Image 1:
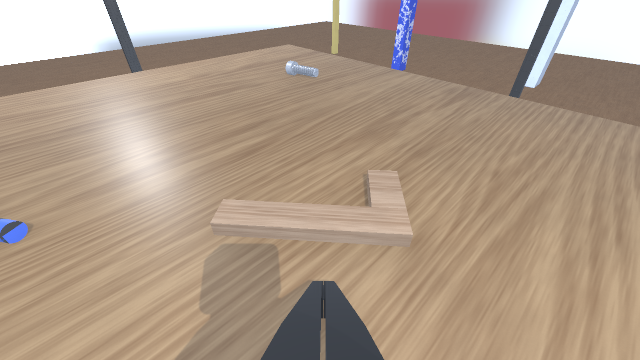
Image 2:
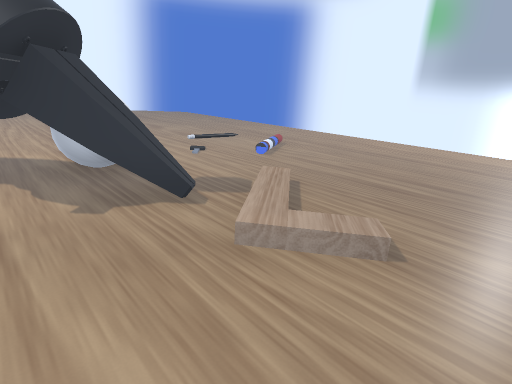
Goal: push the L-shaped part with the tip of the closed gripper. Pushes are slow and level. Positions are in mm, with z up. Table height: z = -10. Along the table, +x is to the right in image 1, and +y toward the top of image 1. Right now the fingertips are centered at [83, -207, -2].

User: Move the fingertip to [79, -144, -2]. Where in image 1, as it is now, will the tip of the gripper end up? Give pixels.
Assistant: [317, 215]

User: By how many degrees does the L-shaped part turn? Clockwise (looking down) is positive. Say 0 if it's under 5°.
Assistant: 11
